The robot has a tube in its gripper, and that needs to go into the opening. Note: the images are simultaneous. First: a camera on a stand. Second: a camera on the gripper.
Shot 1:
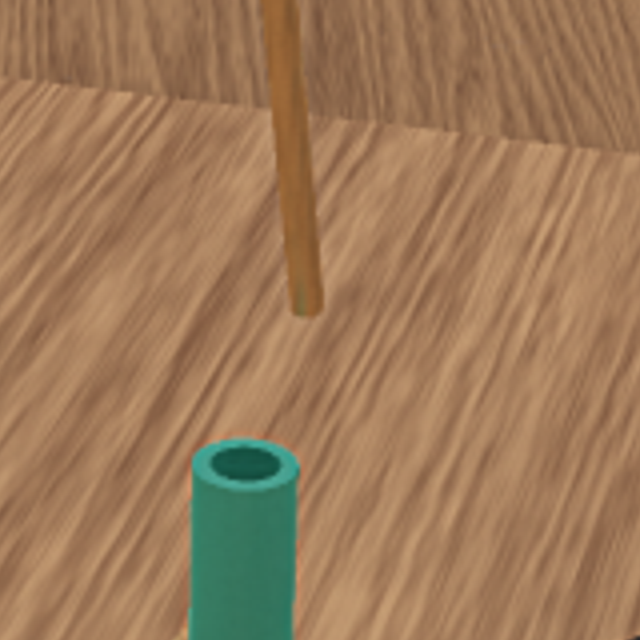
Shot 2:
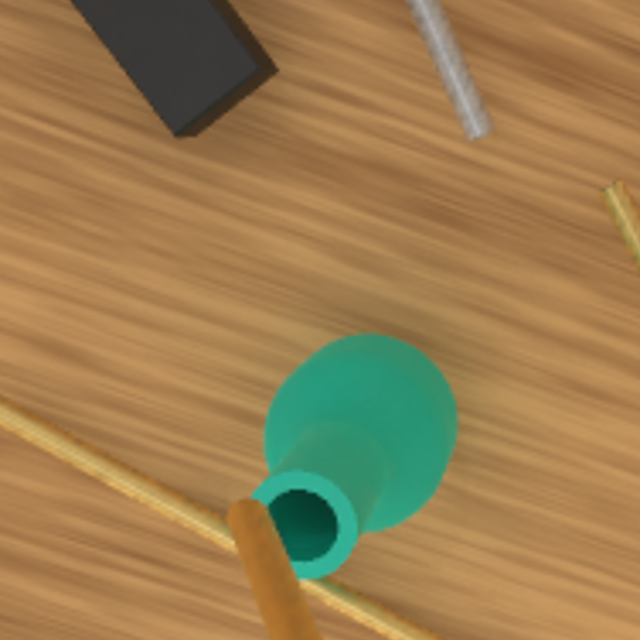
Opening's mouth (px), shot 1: (245, 464)
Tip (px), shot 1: (307, 305)
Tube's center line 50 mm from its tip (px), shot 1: (283, 40)
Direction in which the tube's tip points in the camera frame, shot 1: [0.15, 0.70, 0.70]
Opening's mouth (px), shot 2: (300, 526)
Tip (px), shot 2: (248, 517)
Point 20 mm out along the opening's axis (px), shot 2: (268, 573)
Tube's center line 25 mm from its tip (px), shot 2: (285, 612)
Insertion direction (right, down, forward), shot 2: [-0.02, -0.30, 0.95]
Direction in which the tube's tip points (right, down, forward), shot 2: [-0.37, -0.40, 0.84]
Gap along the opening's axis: 24 mm
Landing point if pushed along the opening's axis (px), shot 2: (289, 466)
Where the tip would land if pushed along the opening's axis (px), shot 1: (302, 459)
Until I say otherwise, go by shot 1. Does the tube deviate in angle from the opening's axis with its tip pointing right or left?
Right
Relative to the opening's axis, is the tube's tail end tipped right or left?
Left
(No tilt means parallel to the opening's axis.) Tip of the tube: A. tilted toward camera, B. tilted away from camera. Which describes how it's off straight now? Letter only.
B
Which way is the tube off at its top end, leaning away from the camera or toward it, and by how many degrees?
Toward the camera, 21°
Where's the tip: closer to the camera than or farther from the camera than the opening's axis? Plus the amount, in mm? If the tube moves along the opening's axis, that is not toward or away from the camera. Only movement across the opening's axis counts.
Farther, 2 mm
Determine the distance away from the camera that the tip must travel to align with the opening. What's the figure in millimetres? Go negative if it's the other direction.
-2
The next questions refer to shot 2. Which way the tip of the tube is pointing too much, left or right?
It points too much to the left.
